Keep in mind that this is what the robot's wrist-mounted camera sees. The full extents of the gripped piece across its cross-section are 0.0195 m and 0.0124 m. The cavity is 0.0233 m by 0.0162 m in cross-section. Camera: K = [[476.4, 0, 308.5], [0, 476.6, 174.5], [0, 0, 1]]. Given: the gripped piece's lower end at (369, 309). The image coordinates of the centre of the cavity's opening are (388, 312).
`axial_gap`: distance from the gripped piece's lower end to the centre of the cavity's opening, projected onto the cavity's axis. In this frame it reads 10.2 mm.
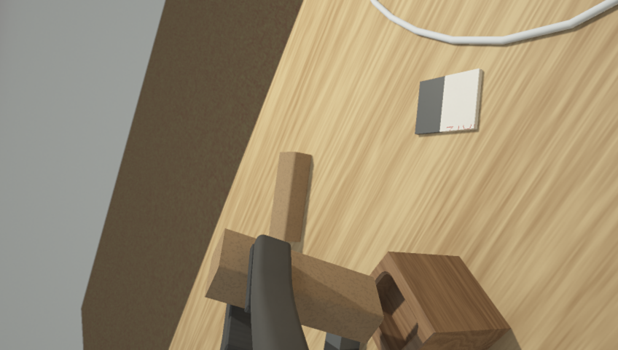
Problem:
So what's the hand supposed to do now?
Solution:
Swing the gripped piece's rear end 16 degrees down in the image and 13 degrees towards the camera, pivoting on its tip. Roll it 5 degrees clockwise, as seen from its rear end. Shift the gripped piece 2 mm away from the camera. Then slide it straight in.
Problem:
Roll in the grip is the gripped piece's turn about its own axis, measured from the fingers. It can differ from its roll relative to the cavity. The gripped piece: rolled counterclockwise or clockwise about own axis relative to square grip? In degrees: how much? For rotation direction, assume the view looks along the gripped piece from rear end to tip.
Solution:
0 degrees
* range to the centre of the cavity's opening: 17.0 cm
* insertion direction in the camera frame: [0.83, 0.14, 0.54]
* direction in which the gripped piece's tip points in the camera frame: [0.91, 0.34, 0.25]
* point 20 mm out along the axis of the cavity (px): (341, 313)
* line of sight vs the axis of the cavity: 47 degrees
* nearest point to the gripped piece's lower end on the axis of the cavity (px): (365, 313)
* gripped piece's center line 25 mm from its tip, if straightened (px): (304, 310)
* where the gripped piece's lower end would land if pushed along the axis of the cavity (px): (392, 308)
